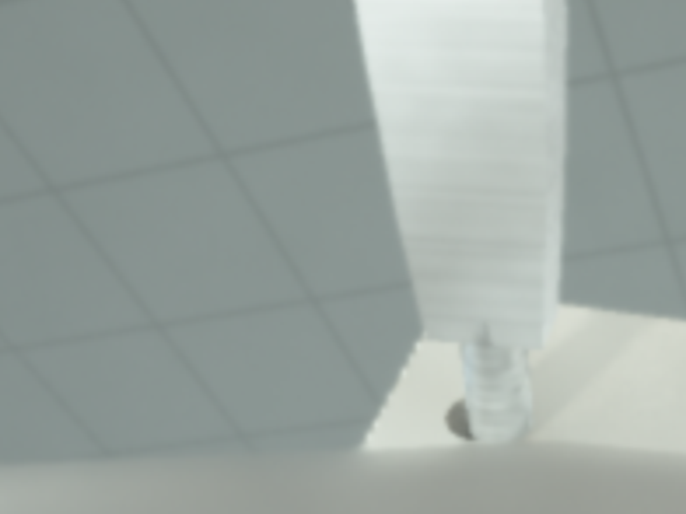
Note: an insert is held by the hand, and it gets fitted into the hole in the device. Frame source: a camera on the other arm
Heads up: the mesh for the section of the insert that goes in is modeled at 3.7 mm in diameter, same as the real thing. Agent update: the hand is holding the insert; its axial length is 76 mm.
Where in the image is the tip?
(501, 426)
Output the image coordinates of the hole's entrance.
(481, 417)
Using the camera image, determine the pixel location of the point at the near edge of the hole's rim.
(483, 441)
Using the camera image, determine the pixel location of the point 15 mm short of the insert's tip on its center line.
(480, 185)
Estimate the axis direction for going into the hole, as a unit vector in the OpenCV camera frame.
[0.00, 0.75, 0.66]
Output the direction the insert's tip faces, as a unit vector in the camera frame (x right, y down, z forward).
[0.04, 0.81, 0.59]
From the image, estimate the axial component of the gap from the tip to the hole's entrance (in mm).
0.3
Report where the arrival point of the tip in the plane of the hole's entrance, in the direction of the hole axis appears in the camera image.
(501, 429)
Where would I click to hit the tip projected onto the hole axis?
(481, 413)
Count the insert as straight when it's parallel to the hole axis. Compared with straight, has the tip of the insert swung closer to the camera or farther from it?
closer
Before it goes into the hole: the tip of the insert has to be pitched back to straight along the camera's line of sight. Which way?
Away from the lens
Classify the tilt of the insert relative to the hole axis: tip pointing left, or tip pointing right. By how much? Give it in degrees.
1 degree right
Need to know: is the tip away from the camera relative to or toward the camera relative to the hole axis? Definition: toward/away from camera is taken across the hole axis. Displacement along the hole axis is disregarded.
Toward
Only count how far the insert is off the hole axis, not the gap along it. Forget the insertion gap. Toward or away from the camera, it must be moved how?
Away from the camera
